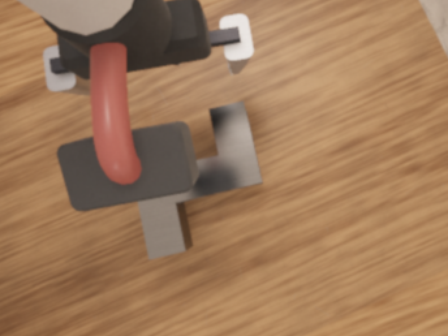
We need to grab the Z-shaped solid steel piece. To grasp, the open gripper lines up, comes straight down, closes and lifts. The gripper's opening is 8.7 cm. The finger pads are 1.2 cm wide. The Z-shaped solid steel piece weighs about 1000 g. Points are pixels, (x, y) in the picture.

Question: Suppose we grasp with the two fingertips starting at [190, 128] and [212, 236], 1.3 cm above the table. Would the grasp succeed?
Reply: Yes.
